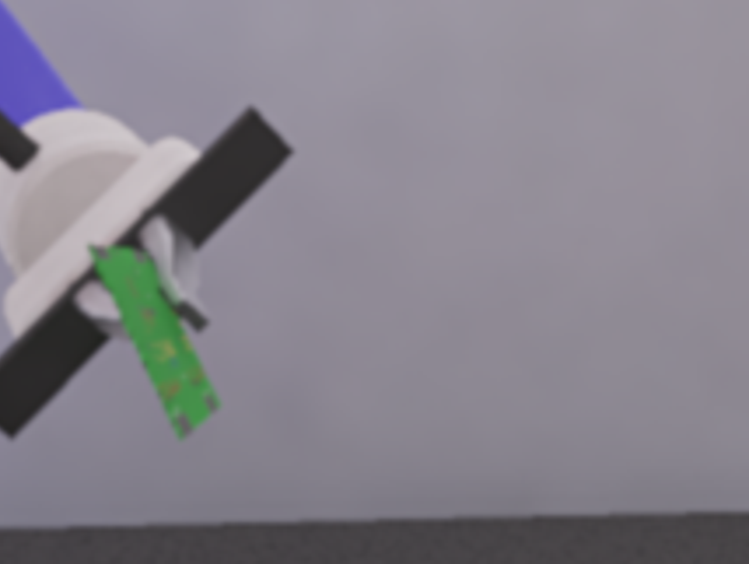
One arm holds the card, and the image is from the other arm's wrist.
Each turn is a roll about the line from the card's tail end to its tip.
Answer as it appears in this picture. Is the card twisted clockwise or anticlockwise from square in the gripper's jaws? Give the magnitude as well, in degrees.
Clockwise, 19 degrees
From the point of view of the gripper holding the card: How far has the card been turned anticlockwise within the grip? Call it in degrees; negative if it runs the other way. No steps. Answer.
19
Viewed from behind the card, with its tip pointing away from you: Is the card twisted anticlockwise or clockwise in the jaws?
Anticlockwise
